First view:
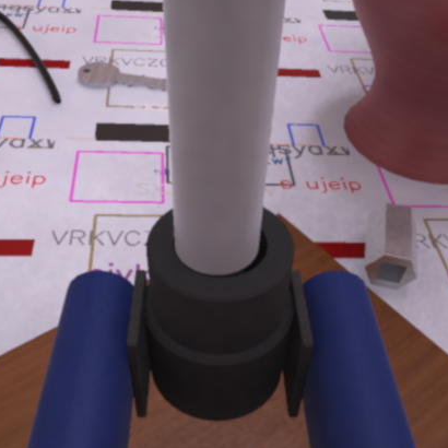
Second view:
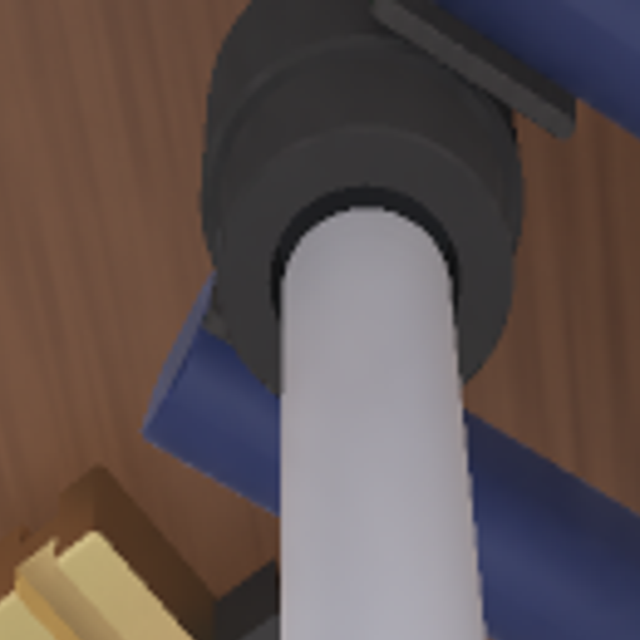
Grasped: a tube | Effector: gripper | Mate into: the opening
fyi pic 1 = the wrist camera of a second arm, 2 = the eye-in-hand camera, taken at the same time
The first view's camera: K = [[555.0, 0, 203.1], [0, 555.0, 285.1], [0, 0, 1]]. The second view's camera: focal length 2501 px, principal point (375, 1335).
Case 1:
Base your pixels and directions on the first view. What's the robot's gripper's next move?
It's lined up and straight, so guide it straight in.
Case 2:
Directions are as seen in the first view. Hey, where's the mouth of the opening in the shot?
(220, 242)
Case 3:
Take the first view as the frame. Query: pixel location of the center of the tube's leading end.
(216, 243)
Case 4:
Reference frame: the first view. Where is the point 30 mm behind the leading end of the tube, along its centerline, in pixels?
(222, 40)
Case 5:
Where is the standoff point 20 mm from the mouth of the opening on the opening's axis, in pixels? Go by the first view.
(224, 122)
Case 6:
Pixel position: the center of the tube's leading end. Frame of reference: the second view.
(366, 294)
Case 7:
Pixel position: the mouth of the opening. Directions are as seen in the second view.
(365, 283)
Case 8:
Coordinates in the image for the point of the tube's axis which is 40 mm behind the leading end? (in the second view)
(379, 570)
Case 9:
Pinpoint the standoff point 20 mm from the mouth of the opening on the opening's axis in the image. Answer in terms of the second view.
(369, 409)
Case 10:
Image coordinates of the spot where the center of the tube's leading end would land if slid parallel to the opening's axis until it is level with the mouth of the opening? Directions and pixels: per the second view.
(366, 293)
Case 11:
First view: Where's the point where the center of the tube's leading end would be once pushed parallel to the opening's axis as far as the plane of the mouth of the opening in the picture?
(216, 244)
